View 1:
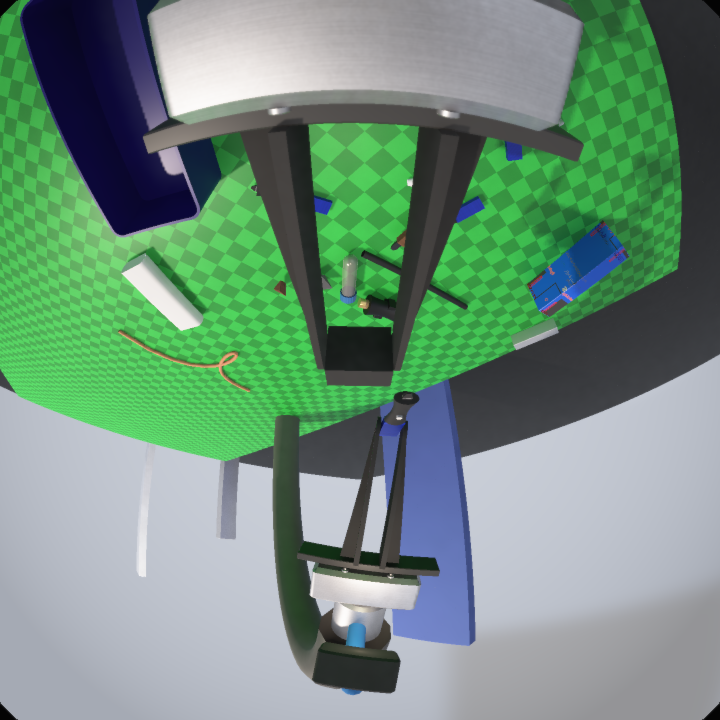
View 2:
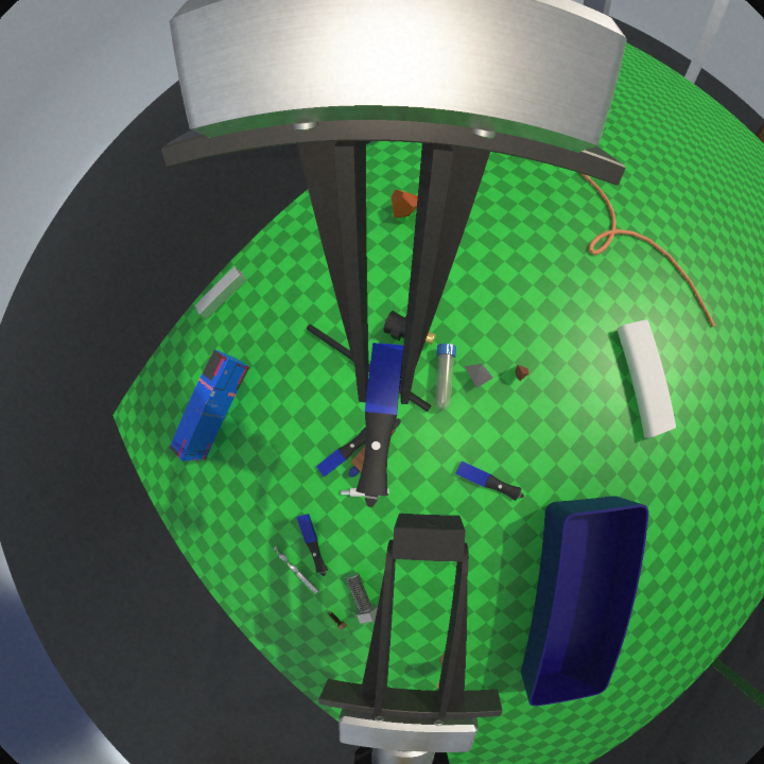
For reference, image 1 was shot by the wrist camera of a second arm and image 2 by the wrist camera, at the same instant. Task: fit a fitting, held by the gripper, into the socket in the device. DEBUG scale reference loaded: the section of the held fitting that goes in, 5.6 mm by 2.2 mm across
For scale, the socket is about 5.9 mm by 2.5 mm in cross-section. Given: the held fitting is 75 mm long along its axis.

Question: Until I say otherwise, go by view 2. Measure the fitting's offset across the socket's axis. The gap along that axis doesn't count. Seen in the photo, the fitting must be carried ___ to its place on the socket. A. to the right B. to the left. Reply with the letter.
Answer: A
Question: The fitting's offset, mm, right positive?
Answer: -29.4 mm
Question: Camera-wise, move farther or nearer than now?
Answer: Farther
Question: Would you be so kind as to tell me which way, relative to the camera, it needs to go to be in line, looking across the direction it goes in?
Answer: Away from the camera
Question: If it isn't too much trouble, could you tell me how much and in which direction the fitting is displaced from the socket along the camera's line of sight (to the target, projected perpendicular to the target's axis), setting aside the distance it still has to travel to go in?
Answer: 2.8 mm toward the camera
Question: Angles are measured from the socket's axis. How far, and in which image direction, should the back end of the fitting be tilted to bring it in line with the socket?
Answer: 4° to the left
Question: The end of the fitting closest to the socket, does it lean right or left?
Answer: It leans left.
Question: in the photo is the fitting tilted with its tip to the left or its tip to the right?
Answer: left
